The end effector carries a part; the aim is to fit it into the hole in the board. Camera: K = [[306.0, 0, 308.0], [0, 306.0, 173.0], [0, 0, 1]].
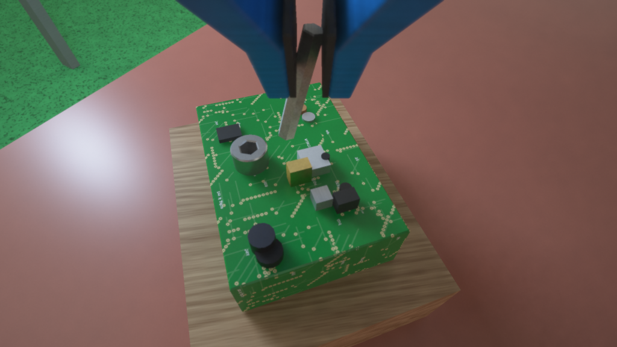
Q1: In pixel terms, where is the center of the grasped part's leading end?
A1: [286, 134]
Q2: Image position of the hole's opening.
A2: [248, 147]
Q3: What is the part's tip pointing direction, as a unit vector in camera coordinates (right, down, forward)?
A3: [-0.24, 0.58, 0.78]
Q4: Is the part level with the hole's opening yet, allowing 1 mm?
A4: No
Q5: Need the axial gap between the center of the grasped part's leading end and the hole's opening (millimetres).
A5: 7 mm
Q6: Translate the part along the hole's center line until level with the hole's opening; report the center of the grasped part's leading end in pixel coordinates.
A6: [286, 149]
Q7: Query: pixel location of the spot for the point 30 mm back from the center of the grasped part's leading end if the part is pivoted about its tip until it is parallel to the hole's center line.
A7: [281, 43]
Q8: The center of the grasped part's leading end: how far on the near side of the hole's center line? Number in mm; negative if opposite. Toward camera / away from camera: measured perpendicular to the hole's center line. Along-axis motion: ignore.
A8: 3
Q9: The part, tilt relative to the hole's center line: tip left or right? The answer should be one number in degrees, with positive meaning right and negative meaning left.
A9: -12.3
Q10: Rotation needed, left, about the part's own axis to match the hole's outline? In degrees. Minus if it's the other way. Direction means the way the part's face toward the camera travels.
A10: -19.2
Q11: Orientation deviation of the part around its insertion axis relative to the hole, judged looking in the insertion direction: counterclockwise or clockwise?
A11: clockwise
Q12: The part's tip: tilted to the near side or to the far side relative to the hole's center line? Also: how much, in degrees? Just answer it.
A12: Far side, 3.4 degrees
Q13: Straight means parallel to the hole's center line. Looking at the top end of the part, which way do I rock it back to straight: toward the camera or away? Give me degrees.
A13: Away from the camera, 3.4°
